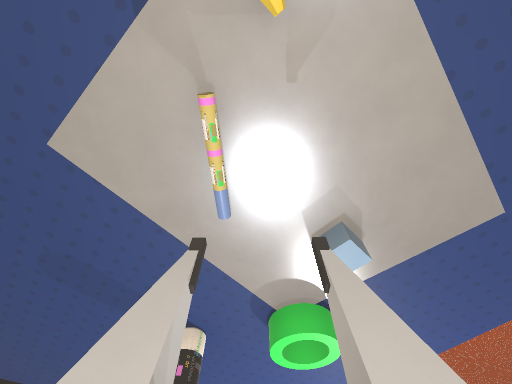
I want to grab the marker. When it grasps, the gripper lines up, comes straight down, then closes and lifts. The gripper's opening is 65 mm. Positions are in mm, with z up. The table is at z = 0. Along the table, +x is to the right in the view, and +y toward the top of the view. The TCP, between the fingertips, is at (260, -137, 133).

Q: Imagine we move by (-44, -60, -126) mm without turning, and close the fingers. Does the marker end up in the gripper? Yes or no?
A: Yes
